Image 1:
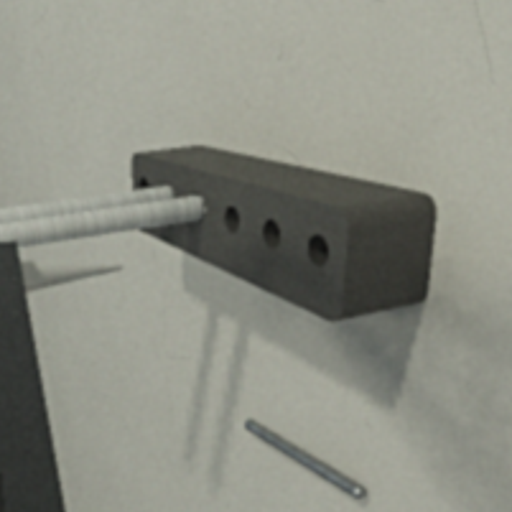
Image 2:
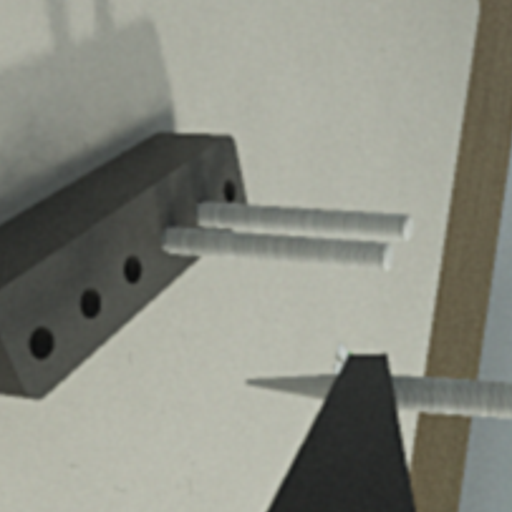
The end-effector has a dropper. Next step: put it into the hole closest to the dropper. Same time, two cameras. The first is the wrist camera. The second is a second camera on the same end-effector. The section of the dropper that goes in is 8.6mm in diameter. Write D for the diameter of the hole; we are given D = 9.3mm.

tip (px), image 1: x=121, y=266
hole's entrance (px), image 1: x=318, y=250
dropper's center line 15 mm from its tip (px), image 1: x=65, y=272
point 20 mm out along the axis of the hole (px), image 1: x=257, y=261
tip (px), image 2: x=246, y=382
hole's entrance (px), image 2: x=42, y=343
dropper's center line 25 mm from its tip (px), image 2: x=341, y=388
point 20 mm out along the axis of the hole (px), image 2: x=105, y=350
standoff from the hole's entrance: 60 mm
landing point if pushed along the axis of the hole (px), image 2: x=49, y=357
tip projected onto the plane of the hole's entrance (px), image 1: x=318, y=233
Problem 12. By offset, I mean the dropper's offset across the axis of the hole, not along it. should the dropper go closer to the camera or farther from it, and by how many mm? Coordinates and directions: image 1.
farther from the camera, 1 mm
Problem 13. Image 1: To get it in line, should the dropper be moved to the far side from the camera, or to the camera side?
To the far side from the camera, 1 mm.
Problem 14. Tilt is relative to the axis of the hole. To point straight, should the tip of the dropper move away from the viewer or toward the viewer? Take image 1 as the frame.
away
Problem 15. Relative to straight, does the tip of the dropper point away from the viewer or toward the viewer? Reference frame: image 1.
toward
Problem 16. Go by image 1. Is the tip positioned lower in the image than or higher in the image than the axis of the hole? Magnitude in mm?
5 mm higher
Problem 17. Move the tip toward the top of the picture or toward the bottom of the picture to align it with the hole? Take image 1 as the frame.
down
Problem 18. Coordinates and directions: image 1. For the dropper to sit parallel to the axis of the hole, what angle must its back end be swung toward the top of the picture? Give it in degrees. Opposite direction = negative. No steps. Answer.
-4
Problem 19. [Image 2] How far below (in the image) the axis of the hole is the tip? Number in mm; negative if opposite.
+4
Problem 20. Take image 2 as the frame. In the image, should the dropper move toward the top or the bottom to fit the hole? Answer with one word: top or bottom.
top
